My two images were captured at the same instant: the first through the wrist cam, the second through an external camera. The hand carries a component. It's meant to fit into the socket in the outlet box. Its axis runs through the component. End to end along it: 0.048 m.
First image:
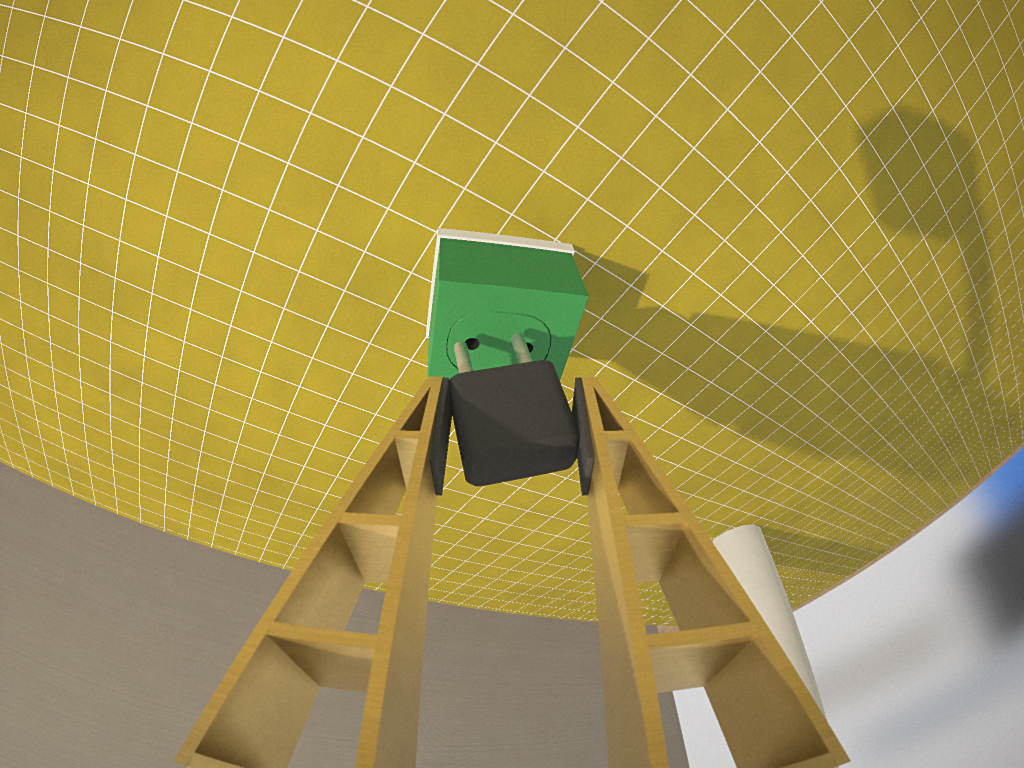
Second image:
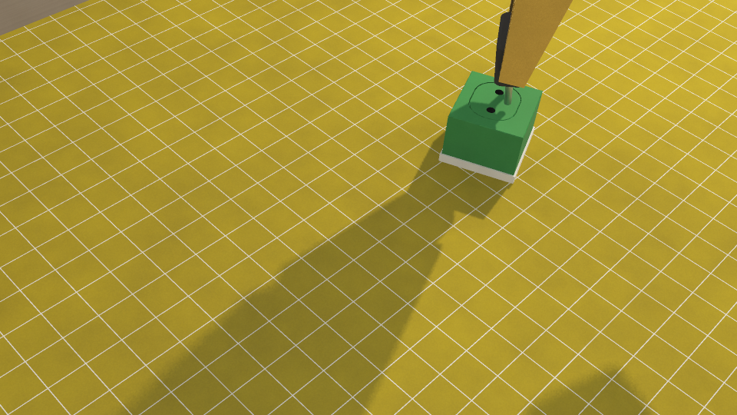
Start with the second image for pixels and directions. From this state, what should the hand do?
Tilt the component's rear end 6° to the right and 8° further from the camera, pivoting on its leading end. Roll it 11° clockwise, as seen from its rear end. Shift the component 6.9 mm to the left and 4.2 mm nearer to the camera. Then guide it straight in.
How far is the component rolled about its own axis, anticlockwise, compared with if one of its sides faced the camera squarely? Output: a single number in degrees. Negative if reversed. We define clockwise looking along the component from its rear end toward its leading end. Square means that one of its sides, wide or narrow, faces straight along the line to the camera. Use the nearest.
-1
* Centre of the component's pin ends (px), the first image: (488, 340)
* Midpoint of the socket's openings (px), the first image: (499, 346)
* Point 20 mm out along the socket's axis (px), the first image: (504, 386)
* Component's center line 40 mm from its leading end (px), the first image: (517, 441)
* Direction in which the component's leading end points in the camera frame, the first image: [-0.23, -0.75, 0.62]
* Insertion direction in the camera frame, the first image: [-0.10, -0.69, 0.71]
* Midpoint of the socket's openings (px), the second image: (495, 101)
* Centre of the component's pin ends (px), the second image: (508, 92)
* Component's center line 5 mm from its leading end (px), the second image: (509, 86)
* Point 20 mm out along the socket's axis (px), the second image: (501, 74)
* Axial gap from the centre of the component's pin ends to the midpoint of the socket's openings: 5.5 mm
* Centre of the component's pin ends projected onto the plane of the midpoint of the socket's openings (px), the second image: (507, 99)
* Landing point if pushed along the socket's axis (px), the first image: (487, 330)
